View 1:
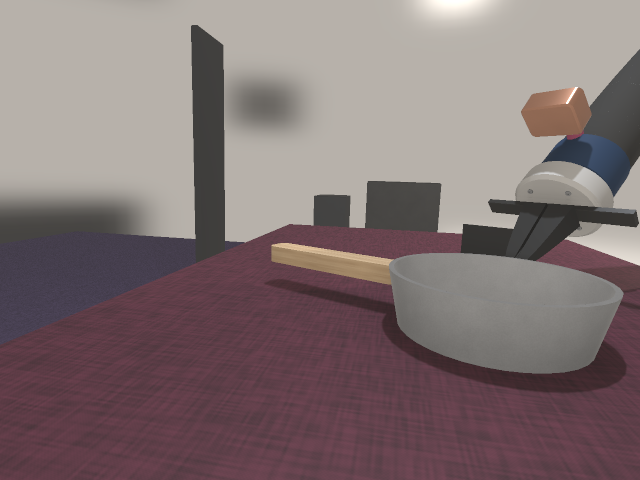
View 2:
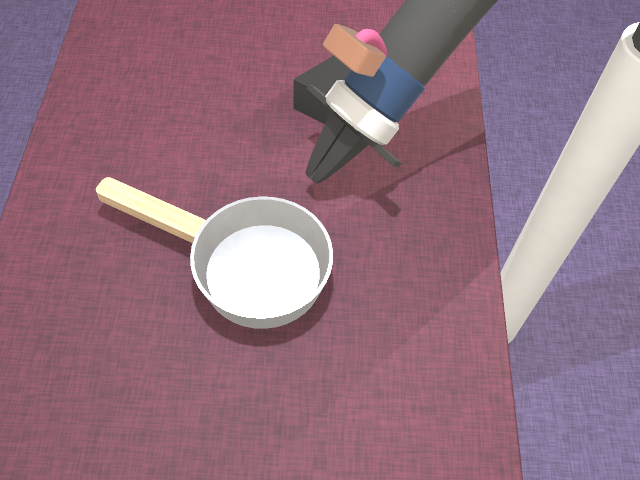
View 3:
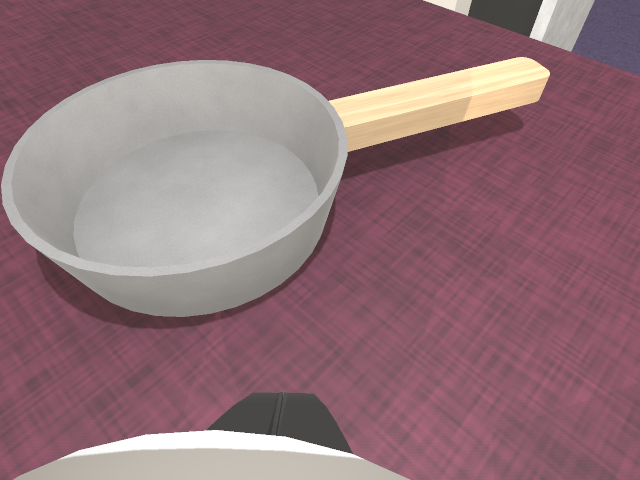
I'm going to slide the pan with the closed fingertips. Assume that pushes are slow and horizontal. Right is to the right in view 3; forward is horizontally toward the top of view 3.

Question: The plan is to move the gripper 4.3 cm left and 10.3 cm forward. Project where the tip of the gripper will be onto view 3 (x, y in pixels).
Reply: (197, 162)

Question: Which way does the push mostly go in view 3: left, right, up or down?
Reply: up

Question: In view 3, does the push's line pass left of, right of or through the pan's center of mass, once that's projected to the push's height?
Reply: Left of it

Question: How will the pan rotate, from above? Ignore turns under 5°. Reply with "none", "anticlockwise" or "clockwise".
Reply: clockwise

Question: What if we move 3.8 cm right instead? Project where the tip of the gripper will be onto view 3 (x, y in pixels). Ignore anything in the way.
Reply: (417, 400)

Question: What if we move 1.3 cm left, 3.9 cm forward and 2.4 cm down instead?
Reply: (259, 321)
